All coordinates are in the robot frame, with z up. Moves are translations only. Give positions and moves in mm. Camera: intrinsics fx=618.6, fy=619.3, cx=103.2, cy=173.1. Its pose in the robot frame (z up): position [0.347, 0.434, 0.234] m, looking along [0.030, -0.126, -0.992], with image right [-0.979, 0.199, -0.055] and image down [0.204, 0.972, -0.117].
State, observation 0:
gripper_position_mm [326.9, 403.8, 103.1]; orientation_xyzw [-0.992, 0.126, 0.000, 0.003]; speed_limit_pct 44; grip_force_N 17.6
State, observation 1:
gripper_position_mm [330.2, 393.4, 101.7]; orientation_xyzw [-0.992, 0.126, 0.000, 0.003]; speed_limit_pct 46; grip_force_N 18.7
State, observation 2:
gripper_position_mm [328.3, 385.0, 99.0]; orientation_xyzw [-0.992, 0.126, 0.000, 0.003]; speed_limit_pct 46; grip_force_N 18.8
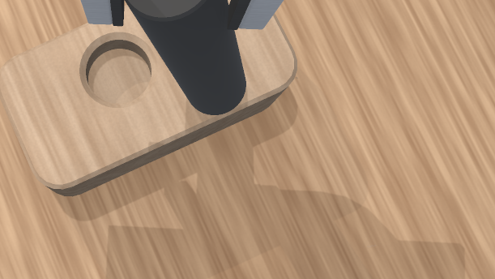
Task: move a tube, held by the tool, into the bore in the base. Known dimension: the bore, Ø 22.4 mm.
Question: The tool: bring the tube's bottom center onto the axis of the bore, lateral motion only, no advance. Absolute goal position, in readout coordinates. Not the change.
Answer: [358.0, 371.7, 99.0]
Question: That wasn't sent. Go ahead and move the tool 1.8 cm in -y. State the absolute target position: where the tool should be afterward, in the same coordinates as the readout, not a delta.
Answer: [328.3, 367.0, 99.0]
